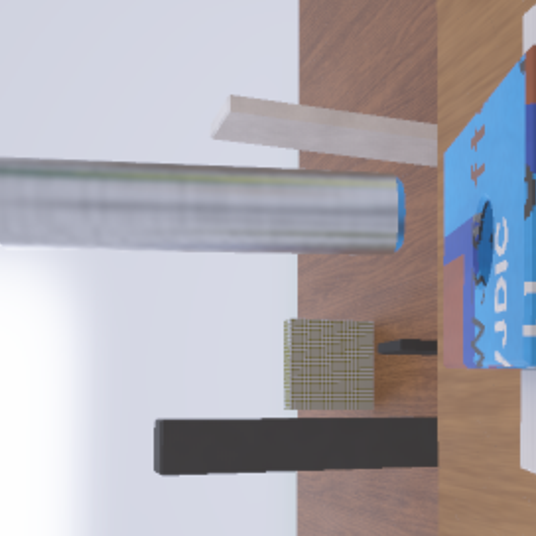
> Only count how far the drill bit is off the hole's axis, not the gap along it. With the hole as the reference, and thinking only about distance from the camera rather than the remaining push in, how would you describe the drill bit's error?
Closer to the camera than the target
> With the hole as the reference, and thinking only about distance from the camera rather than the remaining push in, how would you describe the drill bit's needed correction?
Further from the camera
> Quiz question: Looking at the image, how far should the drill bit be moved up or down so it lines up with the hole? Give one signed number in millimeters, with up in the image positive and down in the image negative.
-1.8 mm
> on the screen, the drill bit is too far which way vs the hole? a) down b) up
b
